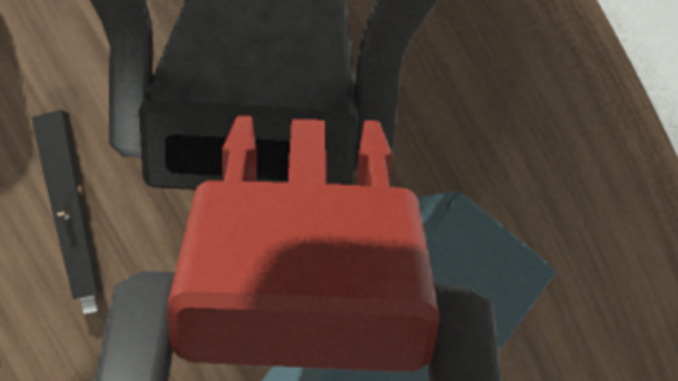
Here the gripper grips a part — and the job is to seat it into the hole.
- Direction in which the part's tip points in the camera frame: [0.09, -0.66, 0.75]
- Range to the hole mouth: 11.7 cm
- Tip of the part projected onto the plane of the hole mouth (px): (308, 107)
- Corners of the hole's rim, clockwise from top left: (164, 134), (313, 142), (310, 182), (165, 173)
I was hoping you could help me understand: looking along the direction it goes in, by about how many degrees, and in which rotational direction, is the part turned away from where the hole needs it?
2° counterclockwise
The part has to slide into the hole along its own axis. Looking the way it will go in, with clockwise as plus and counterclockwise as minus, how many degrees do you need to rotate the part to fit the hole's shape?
+2°
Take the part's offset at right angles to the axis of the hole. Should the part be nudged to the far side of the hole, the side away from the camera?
Yes
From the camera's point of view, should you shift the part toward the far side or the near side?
The far side
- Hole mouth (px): (238, 157)
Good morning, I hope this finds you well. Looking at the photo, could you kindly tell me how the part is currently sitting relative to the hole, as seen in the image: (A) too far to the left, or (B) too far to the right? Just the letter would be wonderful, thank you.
B
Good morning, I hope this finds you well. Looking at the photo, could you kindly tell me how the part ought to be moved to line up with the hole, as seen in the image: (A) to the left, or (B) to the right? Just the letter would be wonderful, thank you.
A
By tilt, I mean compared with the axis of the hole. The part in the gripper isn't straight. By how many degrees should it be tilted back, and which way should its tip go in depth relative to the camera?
2°, tip toward the camera
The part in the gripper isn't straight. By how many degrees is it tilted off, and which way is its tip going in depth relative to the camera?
2°, tip away from the camera
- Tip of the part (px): (307, 137)
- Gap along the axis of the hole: 8.8 mm
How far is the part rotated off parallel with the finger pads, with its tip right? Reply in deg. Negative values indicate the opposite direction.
-1
